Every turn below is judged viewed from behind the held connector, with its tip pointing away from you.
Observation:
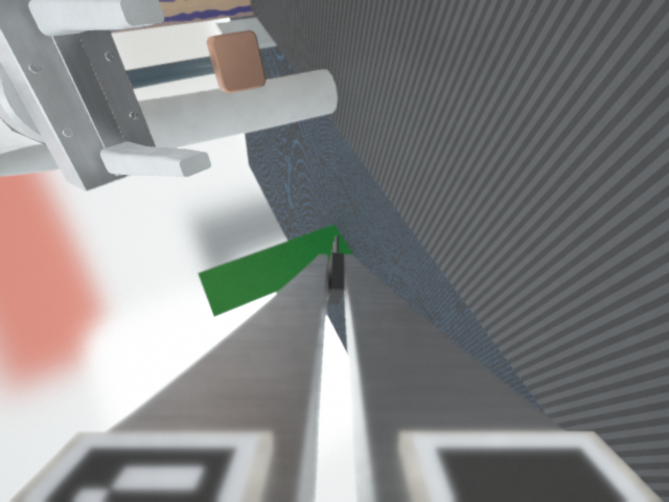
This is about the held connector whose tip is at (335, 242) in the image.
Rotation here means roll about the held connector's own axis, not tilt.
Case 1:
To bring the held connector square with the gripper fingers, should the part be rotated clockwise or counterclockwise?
Counterclockwise
